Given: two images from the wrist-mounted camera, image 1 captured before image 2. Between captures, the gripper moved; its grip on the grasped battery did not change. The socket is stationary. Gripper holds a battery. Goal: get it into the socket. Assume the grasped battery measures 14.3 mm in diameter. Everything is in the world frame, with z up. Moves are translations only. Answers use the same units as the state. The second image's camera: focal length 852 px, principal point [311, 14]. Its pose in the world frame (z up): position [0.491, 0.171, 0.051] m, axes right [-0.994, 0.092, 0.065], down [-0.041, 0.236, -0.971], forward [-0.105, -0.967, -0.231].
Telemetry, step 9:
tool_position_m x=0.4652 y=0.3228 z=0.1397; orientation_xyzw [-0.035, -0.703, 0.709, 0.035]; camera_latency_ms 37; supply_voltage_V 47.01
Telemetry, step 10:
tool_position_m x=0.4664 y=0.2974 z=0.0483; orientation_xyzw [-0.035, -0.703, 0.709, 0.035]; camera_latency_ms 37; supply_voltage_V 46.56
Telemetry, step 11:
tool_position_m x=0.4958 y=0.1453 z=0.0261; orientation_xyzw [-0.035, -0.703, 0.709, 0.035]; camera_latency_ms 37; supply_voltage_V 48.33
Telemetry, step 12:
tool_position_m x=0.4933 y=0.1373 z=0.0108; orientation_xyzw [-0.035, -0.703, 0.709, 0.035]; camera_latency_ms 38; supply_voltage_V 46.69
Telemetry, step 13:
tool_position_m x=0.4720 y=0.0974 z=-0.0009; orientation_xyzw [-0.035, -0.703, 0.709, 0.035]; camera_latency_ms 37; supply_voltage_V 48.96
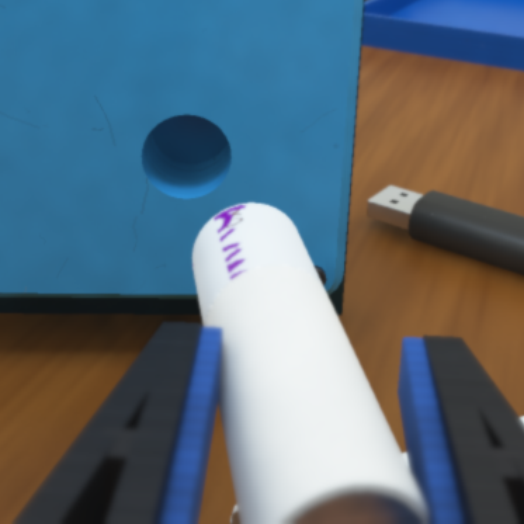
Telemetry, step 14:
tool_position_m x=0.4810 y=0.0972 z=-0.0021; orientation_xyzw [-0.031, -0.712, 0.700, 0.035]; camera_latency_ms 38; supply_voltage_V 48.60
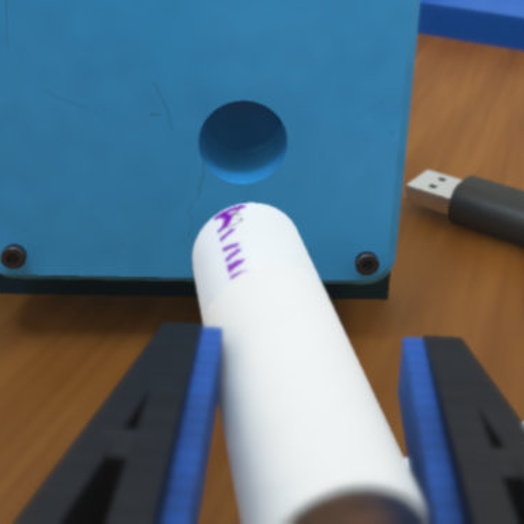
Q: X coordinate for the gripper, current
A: 0.4810
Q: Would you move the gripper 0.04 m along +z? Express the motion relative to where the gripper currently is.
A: x=0.0000 y=0.0000 z=0.0400
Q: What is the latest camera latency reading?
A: 38 ms
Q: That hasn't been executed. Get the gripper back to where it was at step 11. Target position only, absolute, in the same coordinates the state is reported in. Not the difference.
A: x=0.4958 y=0.1453 z=0.0261
